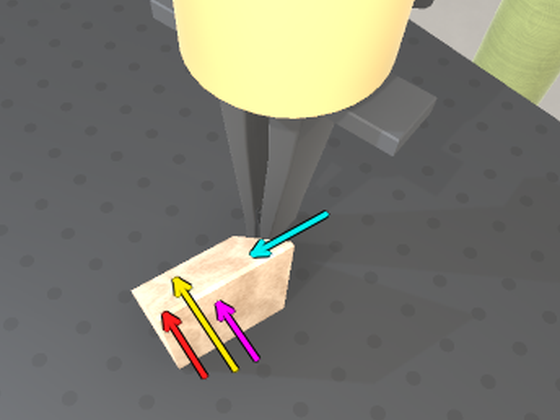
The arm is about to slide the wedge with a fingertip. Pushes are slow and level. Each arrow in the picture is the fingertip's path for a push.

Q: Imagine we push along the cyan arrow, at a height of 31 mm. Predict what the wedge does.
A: It slides along with almost no turn.
